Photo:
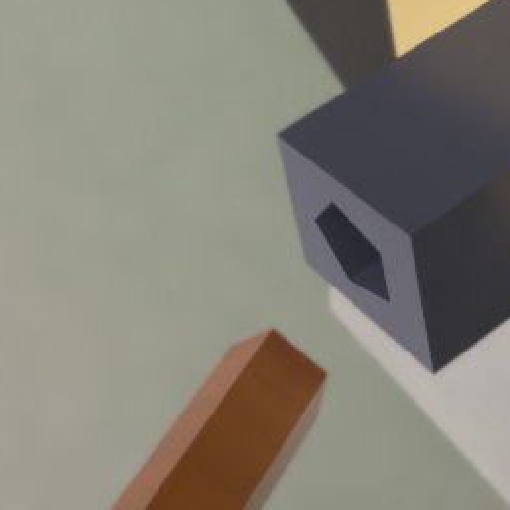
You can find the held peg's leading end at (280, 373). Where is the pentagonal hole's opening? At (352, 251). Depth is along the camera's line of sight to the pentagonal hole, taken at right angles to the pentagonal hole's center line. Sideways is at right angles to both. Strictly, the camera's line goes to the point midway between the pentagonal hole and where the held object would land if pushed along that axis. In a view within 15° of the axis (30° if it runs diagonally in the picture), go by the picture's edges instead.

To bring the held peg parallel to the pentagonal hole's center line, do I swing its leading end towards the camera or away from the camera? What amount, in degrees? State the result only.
Towards, 25°

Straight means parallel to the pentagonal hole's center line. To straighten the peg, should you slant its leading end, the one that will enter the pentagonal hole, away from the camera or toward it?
toward
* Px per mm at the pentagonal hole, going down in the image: 12.5
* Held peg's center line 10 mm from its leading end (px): (223, 458)

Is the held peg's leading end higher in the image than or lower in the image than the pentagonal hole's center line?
Lower
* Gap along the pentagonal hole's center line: 10.8 mm

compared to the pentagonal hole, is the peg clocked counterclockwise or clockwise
clockwise

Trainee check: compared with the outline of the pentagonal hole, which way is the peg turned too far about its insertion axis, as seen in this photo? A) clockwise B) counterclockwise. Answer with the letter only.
A
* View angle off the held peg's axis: 51°

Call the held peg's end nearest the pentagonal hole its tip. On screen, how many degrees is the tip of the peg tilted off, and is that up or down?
14°, up
